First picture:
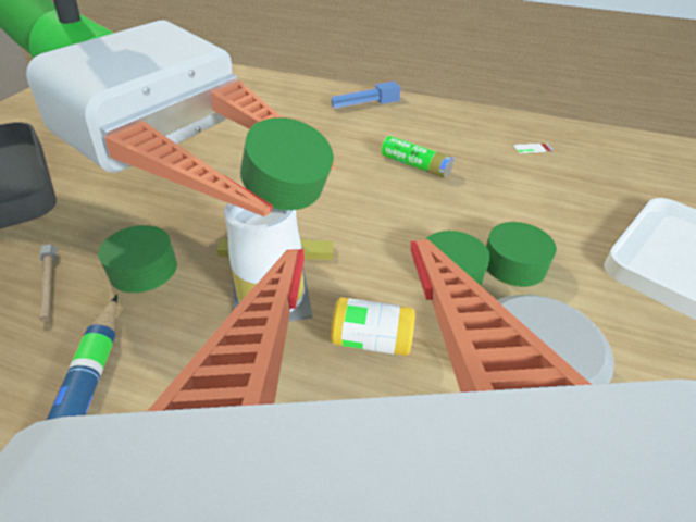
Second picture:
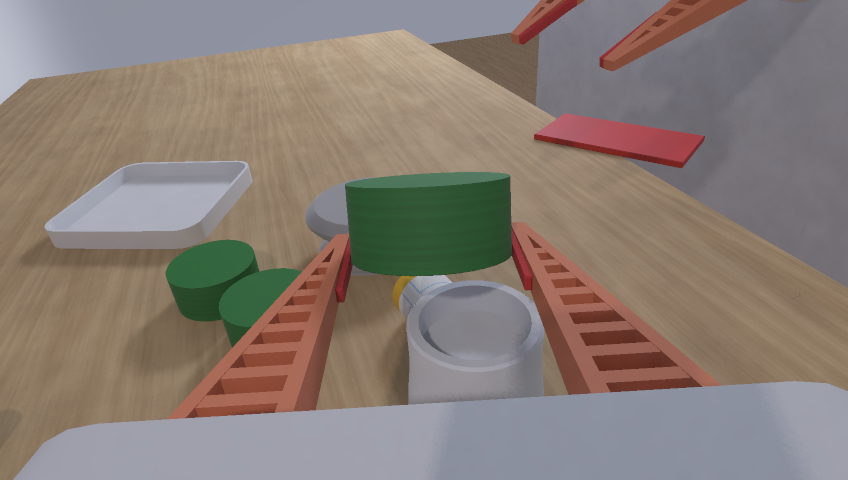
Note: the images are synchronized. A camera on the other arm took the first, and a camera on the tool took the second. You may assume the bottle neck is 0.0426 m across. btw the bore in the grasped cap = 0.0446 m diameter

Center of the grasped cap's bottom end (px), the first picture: (282, 177)
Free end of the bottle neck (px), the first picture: (259, 207)
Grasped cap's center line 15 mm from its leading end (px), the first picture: (287, 159)
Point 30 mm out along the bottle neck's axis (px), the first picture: (254, 164)
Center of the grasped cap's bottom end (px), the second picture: (431, 255)
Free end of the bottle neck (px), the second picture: (474, 319)
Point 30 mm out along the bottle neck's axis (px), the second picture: (473, 237)
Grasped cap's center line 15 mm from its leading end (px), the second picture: (428, 207)
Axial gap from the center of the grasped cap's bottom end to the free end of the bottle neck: 18.6 mm
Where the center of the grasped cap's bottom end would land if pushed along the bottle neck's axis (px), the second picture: (434, 303)
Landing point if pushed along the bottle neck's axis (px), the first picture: (284, 203)

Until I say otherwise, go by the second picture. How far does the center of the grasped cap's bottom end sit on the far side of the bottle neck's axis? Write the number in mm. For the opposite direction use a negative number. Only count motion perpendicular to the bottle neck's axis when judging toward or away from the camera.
8.7

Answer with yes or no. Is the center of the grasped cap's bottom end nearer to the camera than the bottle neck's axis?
No

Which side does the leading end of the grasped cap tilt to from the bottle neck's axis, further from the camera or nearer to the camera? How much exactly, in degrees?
21.0 deg nearer

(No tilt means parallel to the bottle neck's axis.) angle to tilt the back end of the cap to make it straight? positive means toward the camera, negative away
+21.0°
